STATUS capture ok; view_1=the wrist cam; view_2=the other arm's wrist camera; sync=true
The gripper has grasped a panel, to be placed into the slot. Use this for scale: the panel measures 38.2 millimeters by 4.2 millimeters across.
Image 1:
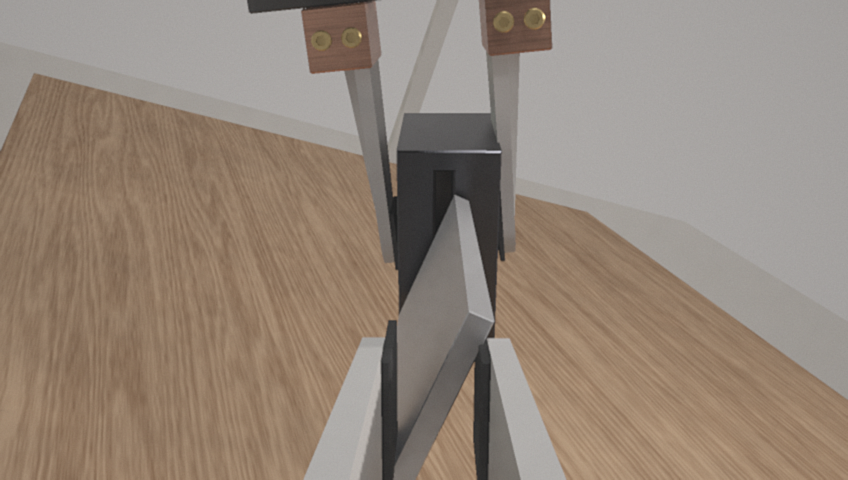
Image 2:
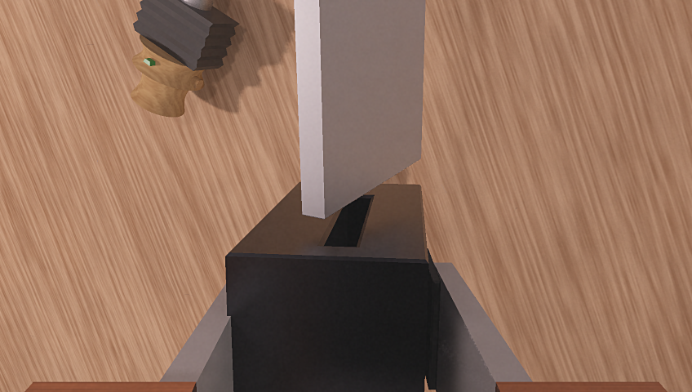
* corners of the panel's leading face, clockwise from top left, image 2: [302, 215], [402, 156], [421, 159], [324, 219]
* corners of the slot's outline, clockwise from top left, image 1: [435, 172], [453, 172], [451, 300], [434, 300]
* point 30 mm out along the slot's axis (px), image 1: [443, 282]
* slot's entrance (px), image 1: [443, 238]
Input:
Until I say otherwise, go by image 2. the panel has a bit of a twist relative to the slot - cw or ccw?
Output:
cw
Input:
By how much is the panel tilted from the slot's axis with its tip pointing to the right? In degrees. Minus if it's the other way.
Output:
1
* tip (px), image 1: [433, 259]
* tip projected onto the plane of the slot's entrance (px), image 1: [433, 252]
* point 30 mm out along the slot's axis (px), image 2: [352, 43]
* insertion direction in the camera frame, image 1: [0.02, -0.37, 0.93]
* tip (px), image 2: [369, 183]
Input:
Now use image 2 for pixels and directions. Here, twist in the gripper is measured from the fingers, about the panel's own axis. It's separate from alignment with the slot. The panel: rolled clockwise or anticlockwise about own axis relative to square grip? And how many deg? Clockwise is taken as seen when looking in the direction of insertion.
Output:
clockwise, 24 deg
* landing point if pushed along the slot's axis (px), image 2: [368, 211]
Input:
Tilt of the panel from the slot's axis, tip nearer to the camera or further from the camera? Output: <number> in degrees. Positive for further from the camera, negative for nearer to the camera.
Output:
8
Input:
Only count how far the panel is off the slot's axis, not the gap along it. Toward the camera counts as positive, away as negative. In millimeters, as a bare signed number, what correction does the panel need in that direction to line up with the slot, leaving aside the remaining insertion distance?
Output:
4.1
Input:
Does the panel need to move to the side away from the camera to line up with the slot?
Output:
No
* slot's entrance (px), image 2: [350, 215]
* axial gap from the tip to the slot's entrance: 5.1 mm
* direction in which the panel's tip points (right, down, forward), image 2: [0.01, 0.94, 0.33]
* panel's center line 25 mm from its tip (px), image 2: [369, 44]
